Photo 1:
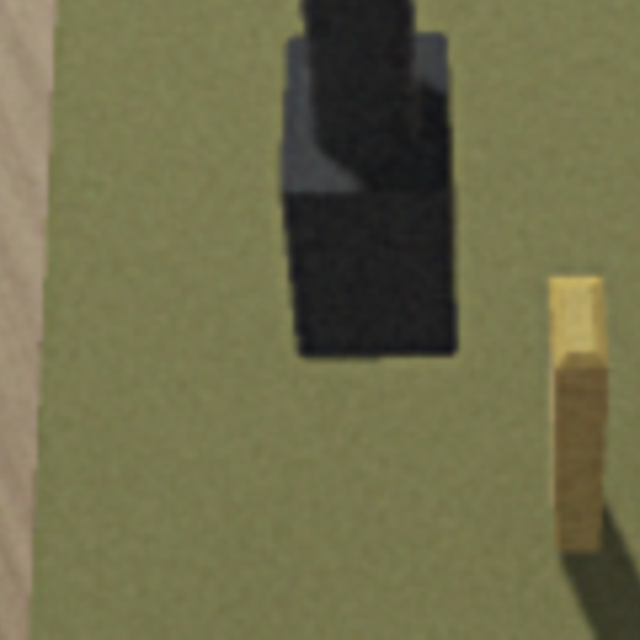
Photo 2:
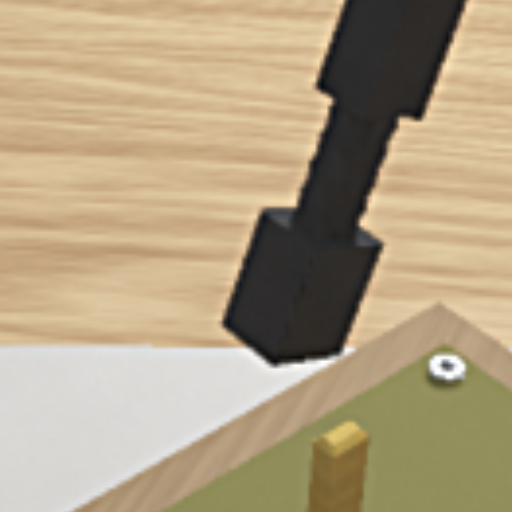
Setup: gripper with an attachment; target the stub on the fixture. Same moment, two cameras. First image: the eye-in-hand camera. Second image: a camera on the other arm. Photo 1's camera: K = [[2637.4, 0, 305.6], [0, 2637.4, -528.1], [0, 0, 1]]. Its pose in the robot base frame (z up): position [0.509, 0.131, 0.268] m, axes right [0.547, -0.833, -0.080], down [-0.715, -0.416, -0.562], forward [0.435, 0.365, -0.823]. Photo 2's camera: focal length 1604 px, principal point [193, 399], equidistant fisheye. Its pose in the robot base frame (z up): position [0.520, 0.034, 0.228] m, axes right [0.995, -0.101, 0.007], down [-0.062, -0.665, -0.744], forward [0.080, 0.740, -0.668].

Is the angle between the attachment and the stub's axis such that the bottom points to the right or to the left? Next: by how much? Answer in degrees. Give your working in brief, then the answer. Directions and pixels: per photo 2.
Bottom at [280, 341]
30 mm back along its center line: [375, 85]
If it were straight, that would be at [293, 100]
The difference has a component of 81.2 px to the right
At about 10.27 px/mm, that's 81.2 / 10.27 = 7.9 mm
Its top leans asin(7.9 / 30) = 15° that way, so its bottom points to the left
=> 15° left
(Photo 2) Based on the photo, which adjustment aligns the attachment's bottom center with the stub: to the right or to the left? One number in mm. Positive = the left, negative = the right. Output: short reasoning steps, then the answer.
Bottom at [280, 341], stub at [341, 433]
Gap along the axis ≈ 4.5 mm
Pushed straight on, it lands at [278, 373]
Its miss has a component of 67.3 px to the left
Scale that way ≈ 9.4 px/mm
Offset = 67.3 / 9.4 = 7.2 mm
=> -7.2
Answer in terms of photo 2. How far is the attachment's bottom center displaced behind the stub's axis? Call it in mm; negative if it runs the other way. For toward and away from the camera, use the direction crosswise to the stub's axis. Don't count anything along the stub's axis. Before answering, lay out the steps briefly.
Photo 2: bottom at [280, 341], stub at [341, 433]
Photo 1: bottom at [378, 279], stub at [578, 318]
Let g be the gap along the axis, d the offset away from photo 2's camera, and s the offset to the right in photo 2
s ≈ -7.2 mm
In photo 2 it looks 9.1 mm out along the axis: 0.73 g + 0.68 d + 0.02 s = 9.1
In photo 1 it looks -11.3 mm across the axis (right is positive): -0.76 d + 0.65 s = -11.3
Solving: g = 4.5 mm, d = 8.7 mm
=> 8.7
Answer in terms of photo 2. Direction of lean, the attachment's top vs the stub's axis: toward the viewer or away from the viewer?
Away
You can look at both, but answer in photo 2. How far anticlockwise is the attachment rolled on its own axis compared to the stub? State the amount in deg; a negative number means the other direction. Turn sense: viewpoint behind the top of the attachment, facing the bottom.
-1
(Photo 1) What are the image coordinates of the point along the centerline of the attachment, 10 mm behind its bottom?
[369, 160]
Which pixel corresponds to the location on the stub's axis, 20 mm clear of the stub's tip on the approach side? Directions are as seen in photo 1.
[580, 201]
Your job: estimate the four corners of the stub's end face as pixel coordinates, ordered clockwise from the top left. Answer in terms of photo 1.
[563, 287], [590, 286], [594, 350], [567, 351]
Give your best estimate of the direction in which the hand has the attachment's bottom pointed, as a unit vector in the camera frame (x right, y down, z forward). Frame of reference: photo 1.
[0.06, 0.82, 0.57]
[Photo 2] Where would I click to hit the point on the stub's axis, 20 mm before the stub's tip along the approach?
[355, 281]
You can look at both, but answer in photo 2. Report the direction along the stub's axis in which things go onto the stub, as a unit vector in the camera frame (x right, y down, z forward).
[-0.01, 0.74, 0.67]
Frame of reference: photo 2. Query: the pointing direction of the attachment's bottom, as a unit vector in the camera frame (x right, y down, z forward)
[-0.29, 0.84, 0.46]
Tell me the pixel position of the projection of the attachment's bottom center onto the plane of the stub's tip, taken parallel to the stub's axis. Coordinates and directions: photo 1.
[382, 303]
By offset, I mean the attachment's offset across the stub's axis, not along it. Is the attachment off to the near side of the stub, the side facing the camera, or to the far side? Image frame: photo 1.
far
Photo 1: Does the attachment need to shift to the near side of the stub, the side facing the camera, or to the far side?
near
